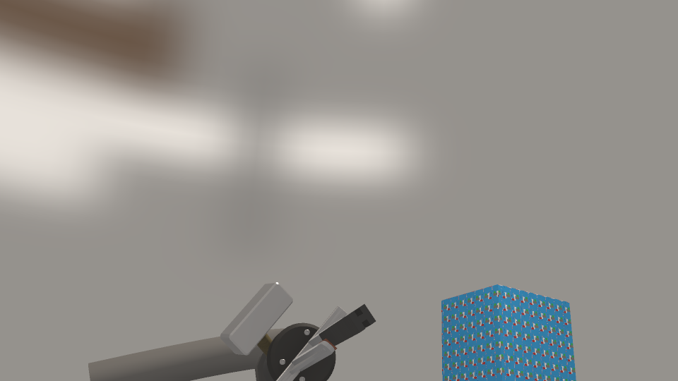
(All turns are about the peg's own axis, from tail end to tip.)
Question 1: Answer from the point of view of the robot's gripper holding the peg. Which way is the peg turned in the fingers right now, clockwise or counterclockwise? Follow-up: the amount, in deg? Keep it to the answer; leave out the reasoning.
15.8° counterclockwise
